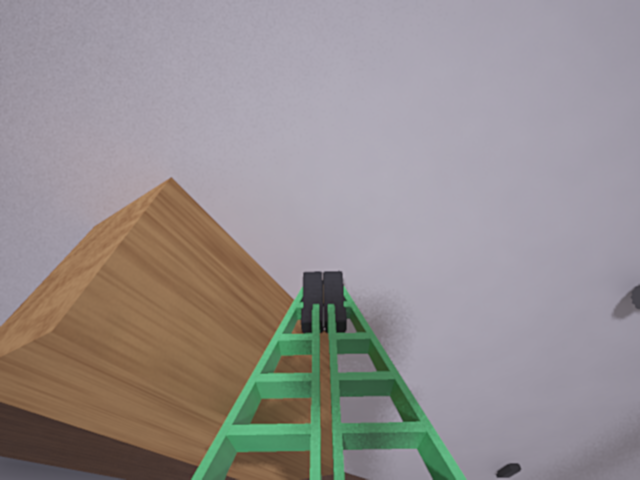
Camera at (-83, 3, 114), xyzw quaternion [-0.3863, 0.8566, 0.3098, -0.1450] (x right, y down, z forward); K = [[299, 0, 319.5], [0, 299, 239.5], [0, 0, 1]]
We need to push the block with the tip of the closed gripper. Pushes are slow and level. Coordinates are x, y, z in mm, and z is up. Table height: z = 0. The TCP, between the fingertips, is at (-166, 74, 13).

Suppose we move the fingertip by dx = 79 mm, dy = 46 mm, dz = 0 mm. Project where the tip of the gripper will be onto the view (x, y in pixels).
(121, 232)

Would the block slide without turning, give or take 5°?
No.

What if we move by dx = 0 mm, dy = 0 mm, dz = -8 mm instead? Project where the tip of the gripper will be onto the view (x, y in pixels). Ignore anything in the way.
(322, 265)

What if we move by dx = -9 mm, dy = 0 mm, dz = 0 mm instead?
(334, 285)

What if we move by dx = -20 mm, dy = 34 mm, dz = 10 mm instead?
(299, 337)
